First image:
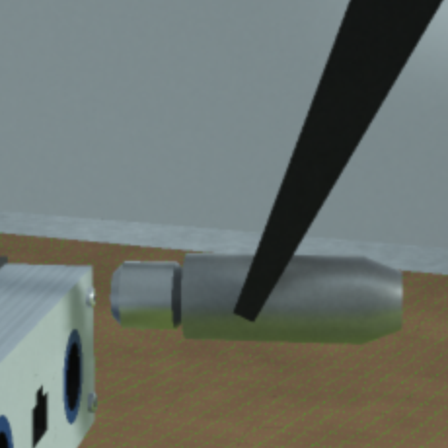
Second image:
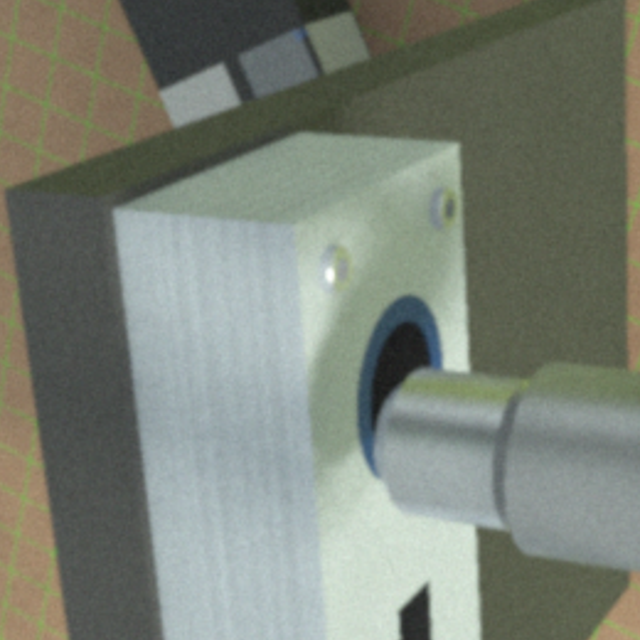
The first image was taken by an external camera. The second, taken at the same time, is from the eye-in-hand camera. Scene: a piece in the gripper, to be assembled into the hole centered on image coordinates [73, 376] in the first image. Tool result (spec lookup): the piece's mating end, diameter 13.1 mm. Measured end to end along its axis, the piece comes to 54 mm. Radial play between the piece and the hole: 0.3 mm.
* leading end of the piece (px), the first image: (114, 294)
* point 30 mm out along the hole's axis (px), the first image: (226, 383)
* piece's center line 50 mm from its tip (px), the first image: (380, 300)
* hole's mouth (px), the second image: (401, 389)
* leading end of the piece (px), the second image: (398, 438)
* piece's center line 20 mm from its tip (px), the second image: (610, 467)
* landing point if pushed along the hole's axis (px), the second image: (319, 427)
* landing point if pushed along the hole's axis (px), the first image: (74, 293)
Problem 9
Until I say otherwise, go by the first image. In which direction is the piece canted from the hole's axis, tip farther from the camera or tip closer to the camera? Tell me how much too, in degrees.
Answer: closer, 0.2°
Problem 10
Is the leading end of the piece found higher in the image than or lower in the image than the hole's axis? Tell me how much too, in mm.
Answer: higher, 16.4 mm
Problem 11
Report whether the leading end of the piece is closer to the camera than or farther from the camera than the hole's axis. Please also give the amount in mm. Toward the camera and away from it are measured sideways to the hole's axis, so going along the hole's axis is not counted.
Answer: closer, 2.0 mm
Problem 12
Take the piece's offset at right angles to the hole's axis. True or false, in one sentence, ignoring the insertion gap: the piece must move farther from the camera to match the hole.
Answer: True, it must move farther from the camera.
